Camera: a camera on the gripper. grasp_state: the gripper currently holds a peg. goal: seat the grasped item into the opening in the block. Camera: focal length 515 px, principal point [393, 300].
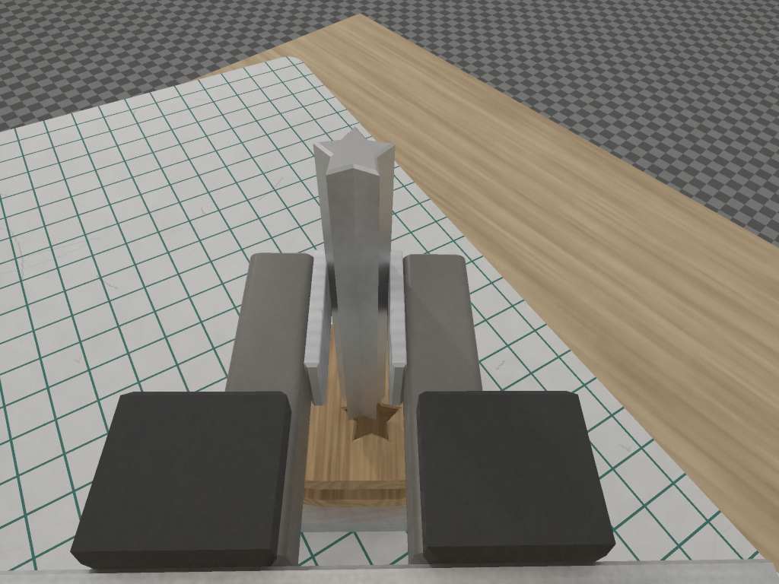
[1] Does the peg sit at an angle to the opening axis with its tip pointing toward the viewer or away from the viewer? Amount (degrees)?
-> 1° toward
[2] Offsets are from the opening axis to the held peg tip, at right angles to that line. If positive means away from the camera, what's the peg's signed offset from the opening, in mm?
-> +2.1 mm
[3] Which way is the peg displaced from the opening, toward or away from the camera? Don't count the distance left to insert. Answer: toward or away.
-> away
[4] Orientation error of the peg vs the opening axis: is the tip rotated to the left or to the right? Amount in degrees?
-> 0°
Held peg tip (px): [362, 403]
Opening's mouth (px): [371, 416]
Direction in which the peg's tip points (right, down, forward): [-0.03, 0.60, 0.80]
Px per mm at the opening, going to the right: 4.1
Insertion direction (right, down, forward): [-0.04, 0.59, 0.80]
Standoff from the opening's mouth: 3.2 mm
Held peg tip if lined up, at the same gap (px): [371, 411]
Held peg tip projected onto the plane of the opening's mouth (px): [362, 409]
